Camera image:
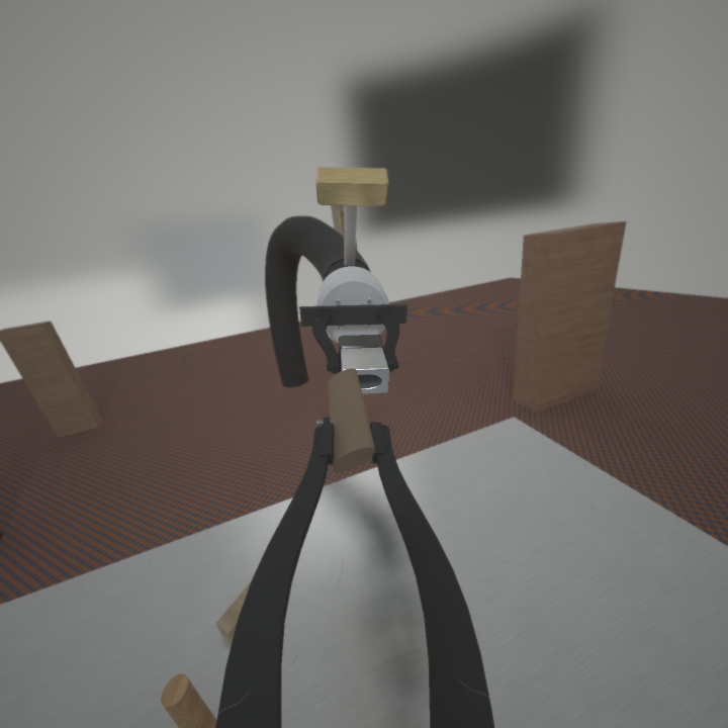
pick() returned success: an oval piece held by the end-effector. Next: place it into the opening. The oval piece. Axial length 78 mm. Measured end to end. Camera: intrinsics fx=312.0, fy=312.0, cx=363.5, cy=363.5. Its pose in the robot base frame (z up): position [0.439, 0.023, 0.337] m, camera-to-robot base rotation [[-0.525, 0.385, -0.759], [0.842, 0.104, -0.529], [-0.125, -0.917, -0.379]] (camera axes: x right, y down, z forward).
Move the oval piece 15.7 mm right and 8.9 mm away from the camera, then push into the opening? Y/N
No. Swing the oval piece's rear end 3° left and 2° away from the camera, pivoting on its tip. Roll it 29° clockwise, as seen from its rear end. Then make that move, and slide it straight in.
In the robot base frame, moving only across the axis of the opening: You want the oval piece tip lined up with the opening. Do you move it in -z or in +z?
-z
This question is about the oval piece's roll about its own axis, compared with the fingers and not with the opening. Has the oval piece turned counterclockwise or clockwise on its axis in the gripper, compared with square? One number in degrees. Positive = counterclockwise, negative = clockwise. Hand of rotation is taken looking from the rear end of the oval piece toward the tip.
29
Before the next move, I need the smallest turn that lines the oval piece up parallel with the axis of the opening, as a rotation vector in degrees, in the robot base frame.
[-2, 1, -3]
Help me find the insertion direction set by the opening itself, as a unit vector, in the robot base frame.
[-0.80, -0.58, 0.13]
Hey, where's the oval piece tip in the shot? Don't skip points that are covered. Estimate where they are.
(342, 377)
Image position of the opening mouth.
(365, 381)
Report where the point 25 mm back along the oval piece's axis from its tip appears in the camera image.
(345, 397)
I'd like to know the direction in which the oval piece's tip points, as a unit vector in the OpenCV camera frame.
[-0.13, -0.45, 0.88]
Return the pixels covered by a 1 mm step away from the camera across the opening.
1.2
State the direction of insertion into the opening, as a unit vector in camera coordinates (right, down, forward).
[-0.08, -0.49, 0.87]
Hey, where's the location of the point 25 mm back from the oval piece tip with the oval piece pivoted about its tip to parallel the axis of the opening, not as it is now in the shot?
(343, 399)
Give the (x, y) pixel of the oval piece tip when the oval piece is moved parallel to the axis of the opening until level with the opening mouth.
(342, 373)
